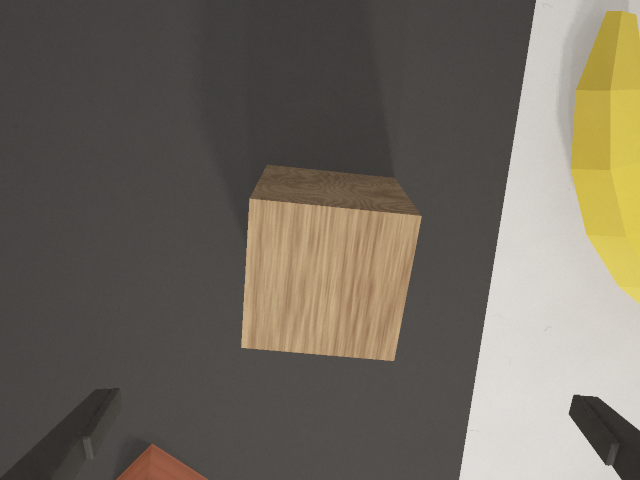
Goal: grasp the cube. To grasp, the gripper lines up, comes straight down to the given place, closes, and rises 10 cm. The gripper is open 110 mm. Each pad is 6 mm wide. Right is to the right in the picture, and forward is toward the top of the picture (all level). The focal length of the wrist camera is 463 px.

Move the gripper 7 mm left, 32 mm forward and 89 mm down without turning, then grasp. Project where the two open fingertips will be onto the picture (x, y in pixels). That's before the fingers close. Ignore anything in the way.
[180, 183] and [455, 189]

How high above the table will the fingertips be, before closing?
16 mm

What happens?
It's held firmly, and lifts cleanly.

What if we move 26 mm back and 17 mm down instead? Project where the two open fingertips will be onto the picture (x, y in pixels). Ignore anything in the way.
[157, 432] and [525, 437]

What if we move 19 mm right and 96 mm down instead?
[251, 251] and [500, 256]

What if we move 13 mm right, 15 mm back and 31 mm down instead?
[208, 370] and [551, 375]
